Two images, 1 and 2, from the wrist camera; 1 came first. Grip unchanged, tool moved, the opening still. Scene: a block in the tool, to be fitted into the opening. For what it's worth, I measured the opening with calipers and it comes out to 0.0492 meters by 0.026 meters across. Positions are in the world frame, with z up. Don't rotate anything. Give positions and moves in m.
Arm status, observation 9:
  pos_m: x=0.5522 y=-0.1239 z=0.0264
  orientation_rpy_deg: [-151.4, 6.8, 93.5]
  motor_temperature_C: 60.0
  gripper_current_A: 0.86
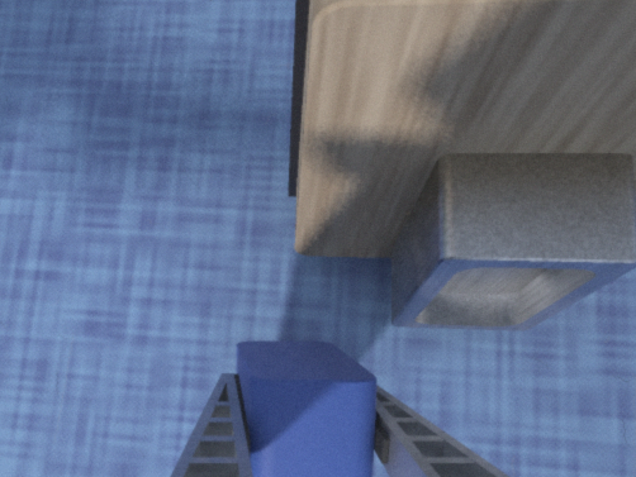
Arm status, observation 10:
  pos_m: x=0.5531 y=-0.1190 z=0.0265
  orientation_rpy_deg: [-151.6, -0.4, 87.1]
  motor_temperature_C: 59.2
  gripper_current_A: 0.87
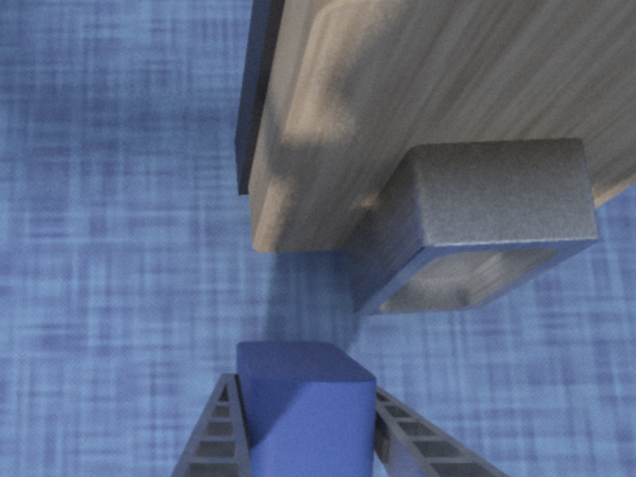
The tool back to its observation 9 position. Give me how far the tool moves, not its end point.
x=-0.0009 y=-0.0049 z=-0.0001
